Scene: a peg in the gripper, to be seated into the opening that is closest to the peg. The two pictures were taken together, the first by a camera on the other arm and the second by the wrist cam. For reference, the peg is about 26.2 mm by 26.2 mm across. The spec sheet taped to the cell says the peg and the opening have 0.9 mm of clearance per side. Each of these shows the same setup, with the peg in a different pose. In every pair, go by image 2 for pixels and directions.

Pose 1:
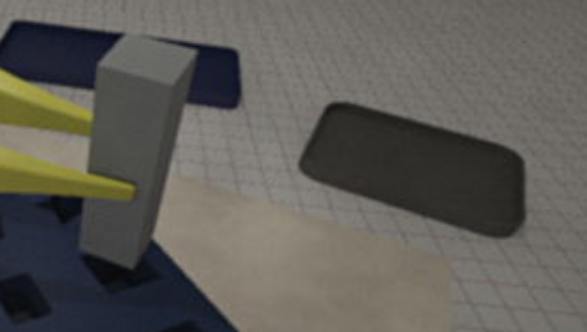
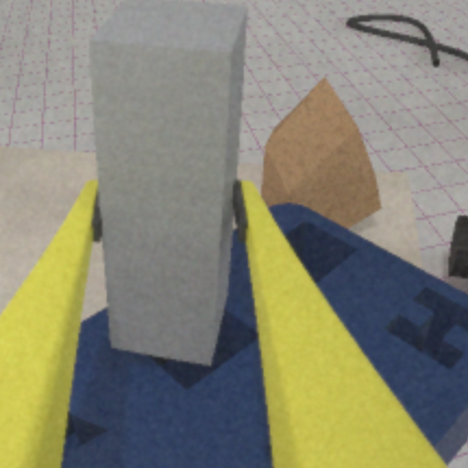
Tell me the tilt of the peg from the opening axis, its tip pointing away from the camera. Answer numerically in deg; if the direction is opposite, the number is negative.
0.4

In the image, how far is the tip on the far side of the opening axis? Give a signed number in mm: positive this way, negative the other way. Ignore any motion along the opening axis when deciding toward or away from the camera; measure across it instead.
-4
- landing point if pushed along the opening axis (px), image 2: (173, 345)
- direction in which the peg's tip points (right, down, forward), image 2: [0.01, 0.87, 0.50]

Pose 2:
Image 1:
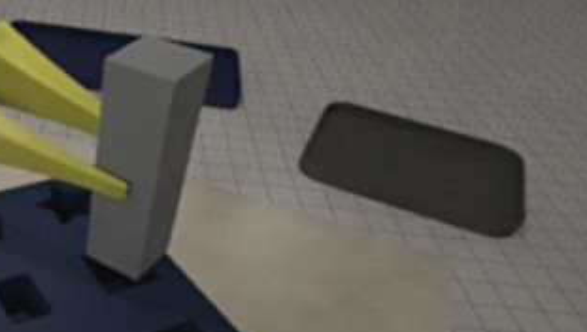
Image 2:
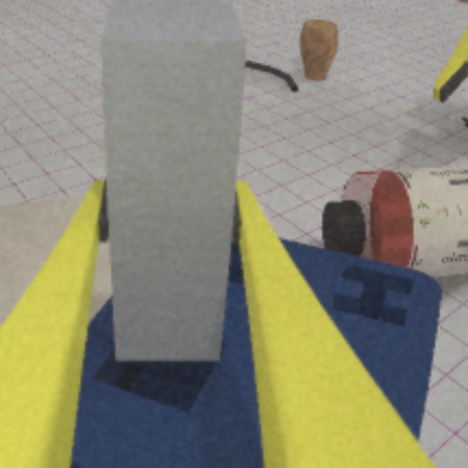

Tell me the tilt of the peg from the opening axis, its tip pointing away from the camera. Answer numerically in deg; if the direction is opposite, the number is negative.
1.6

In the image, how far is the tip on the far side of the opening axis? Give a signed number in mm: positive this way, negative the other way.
3

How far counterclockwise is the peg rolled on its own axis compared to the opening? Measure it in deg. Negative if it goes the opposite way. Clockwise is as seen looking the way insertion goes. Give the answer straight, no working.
25.6
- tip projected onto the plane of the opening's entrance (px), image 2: (166, 353)
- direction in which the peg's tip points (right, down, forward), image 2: [-0.01, 0.88, 0.47]
